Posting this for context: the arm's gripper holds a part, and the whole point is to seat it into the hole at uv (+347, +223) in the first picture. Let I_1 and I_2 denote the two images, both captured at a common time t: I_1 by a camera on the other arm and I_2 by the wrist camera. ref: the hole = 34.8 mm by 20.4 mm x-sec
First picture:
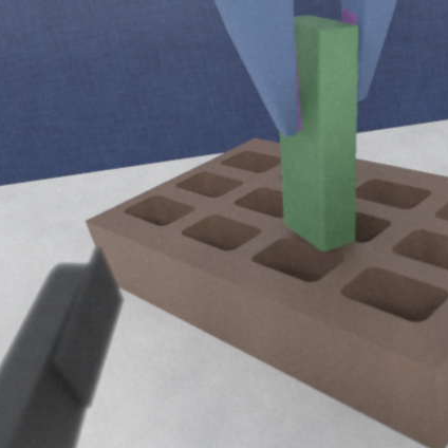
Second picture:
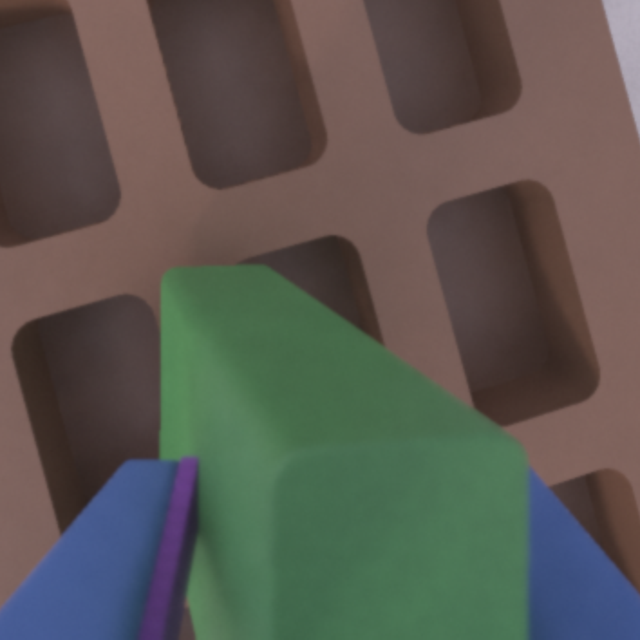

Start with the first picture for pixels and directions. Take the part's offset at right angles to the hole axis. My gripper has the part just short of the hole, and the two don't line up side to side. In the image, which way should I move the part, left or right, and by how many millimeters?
Right, 12.0 mm
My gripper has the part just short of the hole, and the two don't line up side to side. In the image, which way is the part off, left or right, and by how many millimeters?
Left, 12.0 mm
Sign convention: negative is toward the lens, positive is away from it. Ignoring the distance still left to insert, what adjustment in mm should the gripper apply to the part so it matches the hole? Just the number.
8.0
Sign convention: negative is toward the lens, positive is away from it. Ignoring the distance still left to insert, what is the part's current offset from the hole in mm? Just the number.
-8.0
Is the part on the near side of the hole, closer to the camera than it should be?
Yes
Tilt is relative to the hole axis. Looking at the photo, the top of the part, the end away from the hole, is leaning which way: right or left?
right
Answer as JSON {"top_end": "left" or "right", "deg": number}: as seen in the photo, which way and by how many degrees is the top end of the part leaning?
{"top_end": "right", "deg": 7.2}
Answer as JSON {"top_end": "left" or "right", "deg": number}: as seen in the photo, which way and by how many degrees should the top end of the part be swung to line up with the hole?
{"top_end": "left", "deg": 7.2}
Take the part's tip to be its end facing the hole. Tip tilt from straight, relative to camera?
1.6° toward the camera.
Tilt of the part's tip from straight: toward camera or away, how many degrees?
Toward, 1.6°
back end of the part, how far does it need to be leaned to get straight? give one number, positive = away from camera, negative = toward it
-1.6°
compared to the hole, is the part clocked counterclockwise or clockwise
clockwise
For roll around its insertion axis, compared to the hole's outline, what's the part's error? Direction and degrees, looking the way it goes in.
Clockwise 15.3°
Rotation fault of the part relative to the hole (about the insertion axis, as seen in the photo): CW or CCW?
CW
